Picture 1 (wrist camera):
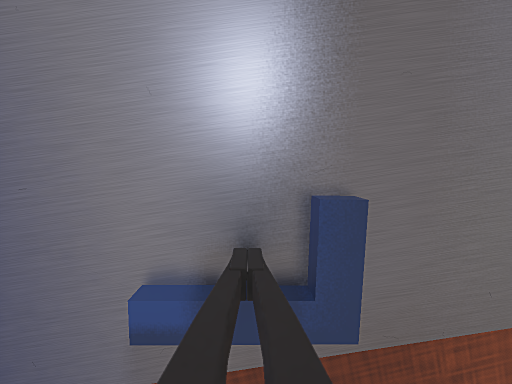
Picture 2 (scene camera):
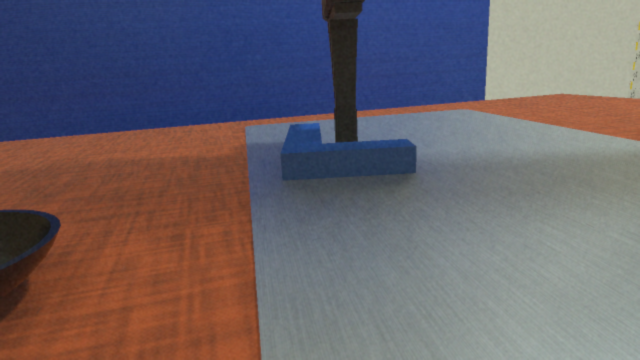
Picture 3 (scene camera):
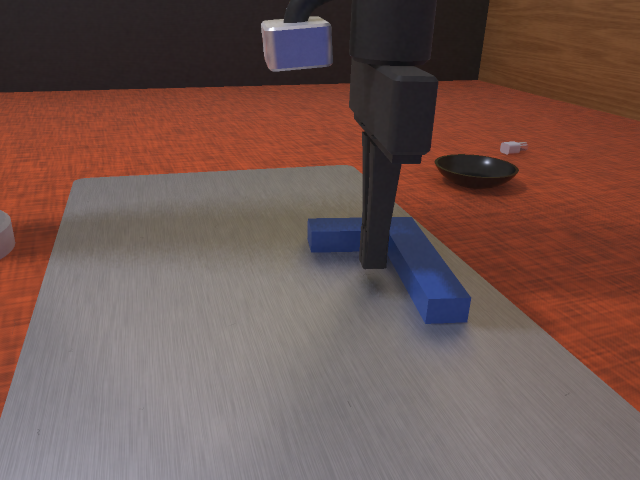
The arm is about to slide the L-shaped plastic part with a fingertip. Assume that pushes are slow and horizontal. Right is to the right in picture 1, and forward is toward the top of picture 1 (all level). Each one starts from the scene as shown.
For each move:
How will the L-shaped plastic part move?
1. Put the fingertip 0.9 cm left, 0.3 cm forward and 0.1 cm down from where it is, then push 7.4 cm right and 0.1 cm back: It slides, and turns clockwise by about 10° (seen from above).
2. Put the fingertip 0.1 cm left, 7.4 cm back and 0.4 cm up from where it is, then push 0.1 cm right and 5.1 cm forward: It slides, and turns clockwise by about 10° (seen from above).
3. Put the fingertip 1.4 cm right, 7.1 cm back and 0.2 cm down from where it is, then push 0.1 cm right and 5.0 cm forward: It slides along with almost no turn.
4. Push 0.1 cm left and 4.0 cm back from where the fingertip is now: It slides, and turns counterclockwise by about 15° (seen from above).
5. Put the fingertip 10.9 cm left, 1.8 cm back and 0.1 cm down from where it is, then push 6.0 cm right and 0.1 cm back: It slides along with almost no turn.
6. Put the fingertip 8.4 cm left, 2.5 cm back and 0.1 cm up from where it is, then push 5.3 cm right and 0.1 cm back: It slides along with almost no turn.
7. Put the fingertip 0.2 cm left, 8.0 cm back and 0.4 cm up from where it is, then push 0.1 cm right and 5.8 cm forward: It slides, and turns clockwise by about 15° (seen from above).
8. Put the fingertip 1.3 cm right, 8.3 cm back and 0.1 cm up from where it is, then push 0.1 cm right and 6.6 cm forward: It slides along with almost no turn.
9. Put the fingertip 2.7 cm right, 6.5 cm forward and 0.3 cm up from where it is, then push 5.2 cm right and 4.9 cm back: It slides, and turns clockwise by about 20° (seen from above).
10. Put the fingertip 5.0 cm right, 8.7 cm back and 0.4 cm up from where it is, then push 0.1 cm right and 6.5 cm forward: It slides, and turns counterclockwise by about 20° (seen from above).
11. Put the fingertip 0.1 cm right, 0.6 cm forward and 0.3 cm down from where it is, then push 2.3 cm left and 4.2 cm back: It slides, and turns counterclockwise by about 15° (seen from above).
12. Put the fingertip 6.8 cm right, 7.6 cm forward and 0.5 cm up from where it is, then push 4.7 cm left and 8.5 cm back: It slides along with almost no turn.
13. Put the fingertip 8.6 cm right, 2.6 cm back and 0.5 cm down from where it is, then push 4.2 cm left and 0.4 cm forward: It slides along with almost no turn.
